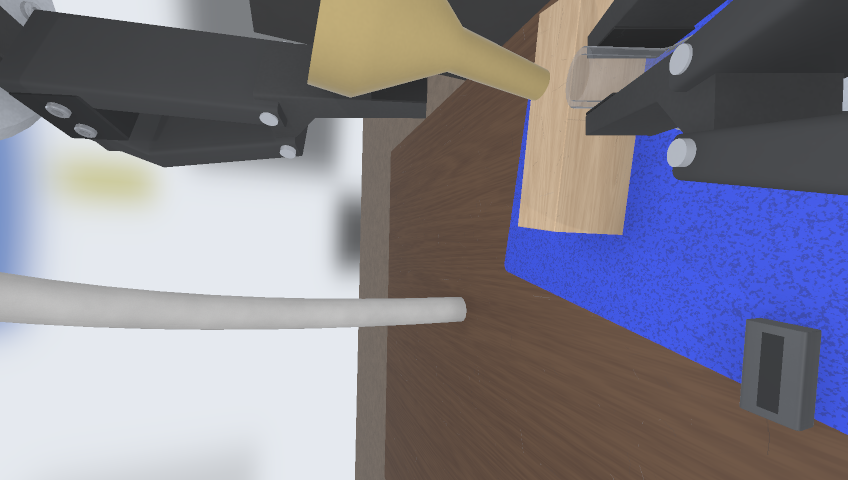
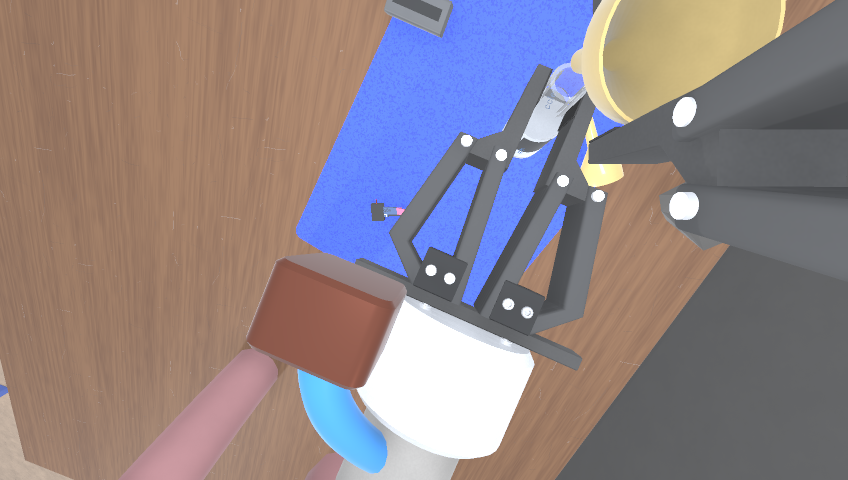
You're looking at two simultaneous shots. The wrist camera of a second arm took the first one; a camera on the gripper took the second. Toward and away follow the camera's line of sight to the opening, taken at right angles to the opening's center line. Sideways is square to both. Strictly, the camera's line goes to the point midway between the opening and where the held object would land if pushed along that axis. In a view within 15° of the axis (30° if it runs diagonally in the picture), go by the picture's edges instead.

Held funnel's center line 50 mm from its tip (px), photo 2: (663, 46)
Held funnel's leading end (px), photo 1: (539, 85)
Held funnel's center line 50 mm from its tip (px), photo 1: (362, 11)
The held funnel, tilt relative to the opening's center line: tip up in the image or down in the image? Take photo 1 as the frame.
Down
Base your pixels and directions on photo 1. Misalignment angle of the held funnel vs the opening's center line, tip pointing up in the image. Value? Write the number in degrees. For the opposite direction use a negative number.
-16
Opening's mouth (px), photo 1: (578, 78)
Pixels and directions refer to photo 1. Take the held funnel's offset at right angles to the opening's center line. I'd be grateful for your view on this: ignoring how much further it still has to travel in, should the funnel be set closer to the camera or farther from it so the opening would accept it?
closer
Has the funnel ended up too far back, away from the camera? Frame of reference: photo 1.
Yes
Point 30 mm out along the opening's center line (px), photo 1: (466, 75)
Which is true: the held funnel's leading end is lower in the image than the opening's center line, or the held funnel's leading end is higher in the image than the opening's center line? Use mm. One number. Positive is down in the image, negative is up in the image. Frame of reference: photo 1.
2.0
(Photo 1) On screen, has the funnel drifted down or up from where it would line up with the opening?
Down
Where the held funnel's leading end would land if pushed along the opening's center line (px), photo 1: (571, 86)
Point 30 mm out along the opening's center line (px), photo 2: (605, 41)
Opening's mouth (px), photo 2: (569, 82)
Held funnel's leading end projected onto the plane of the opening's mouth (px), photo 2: (572, 72)
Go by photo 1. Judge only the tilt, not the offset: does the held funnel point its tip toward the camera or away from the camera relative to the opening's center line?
Away
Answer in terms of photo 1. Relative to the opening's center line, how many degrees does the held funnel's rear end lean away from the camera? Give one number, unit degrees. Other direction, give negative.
-15
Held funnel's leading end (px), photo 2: (582, 61)
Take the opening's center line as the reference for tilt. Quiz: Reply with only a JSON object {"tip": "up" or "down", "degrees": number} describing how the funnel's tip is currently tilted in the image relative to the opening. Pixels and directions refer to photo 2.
{"tip": "up", "degrees": 22}
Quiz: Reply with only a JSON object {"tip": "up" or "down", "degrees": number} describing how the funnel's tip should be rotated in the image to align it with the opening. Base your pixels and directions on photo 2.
{"tip": "down", "degrees": 22}
